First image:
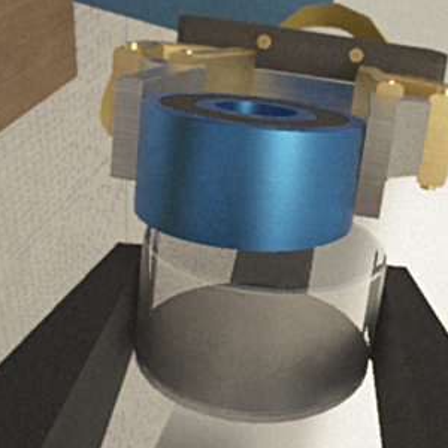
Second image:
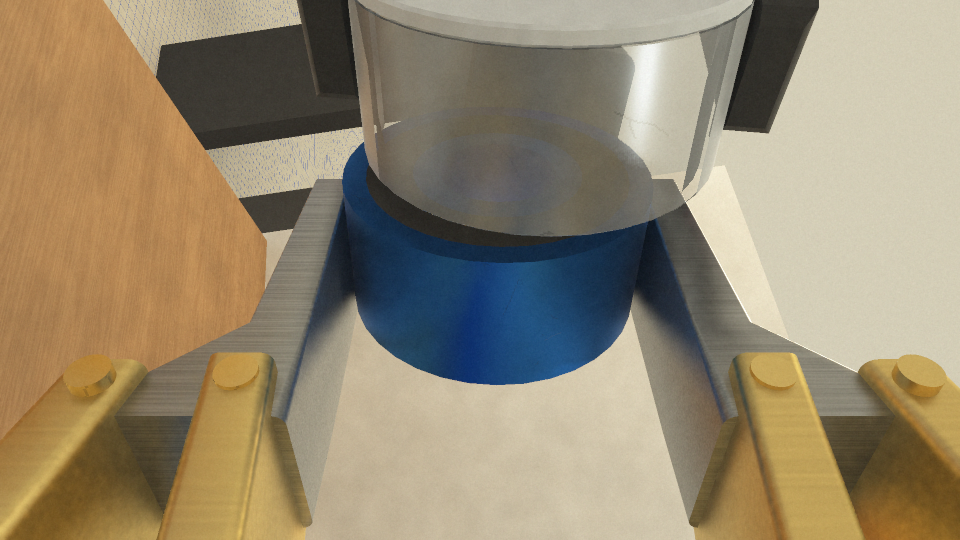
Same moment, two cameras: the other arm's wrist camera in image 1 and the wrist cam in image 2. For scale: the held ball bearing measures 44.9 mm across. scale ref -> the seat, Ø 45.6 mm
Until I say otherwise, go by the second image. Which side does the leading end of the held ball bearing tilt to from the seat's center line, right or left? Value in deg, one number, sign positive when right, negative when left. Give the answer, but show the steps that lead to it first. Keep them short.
Leading end at [497, 171]
20 mm back along its center line: [493, 278]
If it were straight, that would be at [495, 276]
The difference has a component of 1.9 px left
At about 6.1 px/mm, that's 1.9 / 6.1 = 0.3 mm
Its tail end leans asin(0.3 / 20) = 1° that way, so its leading end points right
Final answer: 1

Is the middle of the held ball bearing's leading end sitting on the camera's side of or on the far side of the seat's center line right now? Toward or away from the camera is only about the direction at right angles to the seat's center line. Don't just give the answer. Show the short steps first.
Leading end at [497, 171], seat at [537, 137]
Gap along the axis ≈ 4.3 mm
Pushed straight in, it lands at [498, 145]
Its miss has a component of 8.5 px towards the camera
Scale that way ≈ 3.35 px/mm
Offset = 8.5 / 3.35 = 2.5 mm
Final answer: camera's side

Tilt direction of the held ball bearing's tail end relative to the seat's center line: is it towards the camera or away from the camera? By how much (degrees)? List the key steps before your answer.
Leading end at [497, 171]
20 mm back along its center line: [493, 278]
If it were straight, that would be at [495, 276]
The difference has a component of 1.9 px towards the camera
At about 3.88 px/mm, that's 1.9 / 3.88 = 0.5 mm
Its tail end leans asin(0.5 / 20) = 1° that way, so its leading end points away from the camera
Final answer: towards, 1 degree
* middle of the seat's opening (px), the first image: [268, 236]
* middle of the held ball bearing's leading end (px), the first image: [246, 209]
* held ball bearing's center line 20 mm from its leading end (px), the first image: [256, 115]
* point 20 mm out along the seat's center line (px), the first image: [281, 143]
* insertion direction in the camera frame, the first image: [-0.14, 0.97, 0.19]
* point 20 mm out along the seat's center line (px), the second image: [530, 248]
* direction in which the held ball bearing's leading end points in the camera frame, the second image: [0.02, -0.80, -0.61]
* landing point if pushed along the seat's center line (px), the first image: [243, 229]
